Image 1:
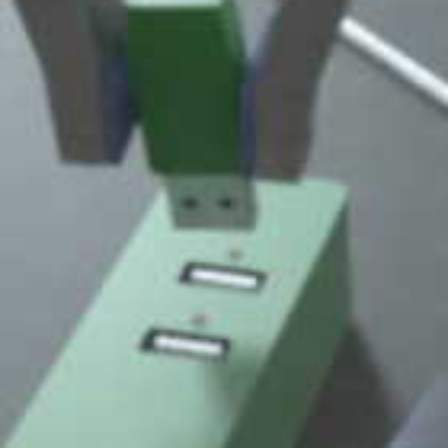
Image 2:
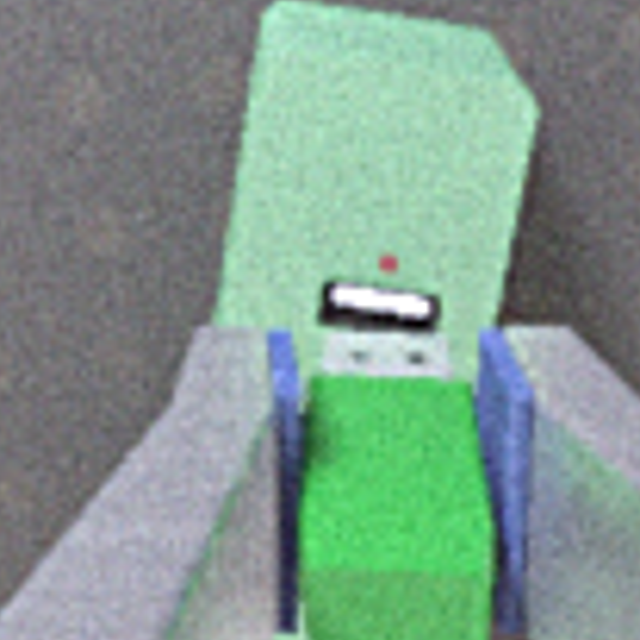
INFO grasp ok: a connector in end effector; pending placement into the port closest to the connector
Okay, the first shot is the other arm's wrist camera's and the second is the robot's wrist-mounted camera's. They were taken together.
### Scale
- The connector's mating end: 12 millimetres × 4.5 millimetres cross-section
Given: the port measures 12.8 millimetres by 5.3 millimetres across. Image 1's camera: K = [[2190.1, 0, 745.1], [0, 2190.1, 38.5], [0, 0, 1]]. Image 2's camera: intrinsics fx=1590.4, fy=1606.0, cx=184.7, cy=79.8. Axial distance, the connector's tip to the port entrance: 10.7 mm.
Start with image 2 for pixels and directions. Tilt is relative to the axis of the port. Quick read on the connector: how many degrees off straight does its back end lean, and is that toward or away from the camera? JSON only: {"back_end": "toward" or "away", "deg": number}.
{"back_end": "away", "deg": 2.1}
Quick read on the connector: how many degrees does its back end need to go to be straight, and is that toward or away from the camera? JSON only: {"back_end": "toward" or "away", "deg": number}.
{"back_end": "toward", "deg": 2.1}
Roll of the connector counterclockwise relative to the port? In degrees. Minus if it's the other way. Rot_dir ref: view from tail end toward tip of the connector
8.3
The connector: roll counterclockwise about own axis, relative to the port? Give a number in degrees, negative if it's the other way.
8.3
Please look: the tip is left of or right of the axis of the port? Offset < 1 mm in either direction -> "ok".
ok
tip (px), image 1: [216, 222]
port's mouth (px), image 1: [222, 277]
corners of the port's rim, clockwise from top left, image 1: [187, 260], [269, 272], [257, 295], [174, 282]
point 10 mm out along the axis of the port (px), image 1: [217, 225]
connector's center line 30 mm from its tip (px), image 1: [188, 60]
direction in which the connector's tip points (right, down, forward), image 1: [-0.01, 0.80, 0.60]
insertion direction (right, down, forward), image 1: [-0.07, 0.83, 0.56]
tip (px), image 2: [386, 353]
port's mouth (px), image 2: [379, 311]
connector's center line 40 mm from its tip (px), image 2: [396, 596]
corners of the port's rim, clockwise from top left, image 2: [323, 278], [443, 297], [434, 343], [315, 325]
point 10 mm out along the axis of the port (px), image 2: [386, 350]
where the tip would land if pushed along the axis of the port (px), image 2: [378, 311]
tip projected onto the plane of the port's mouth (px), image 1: [221, 277]
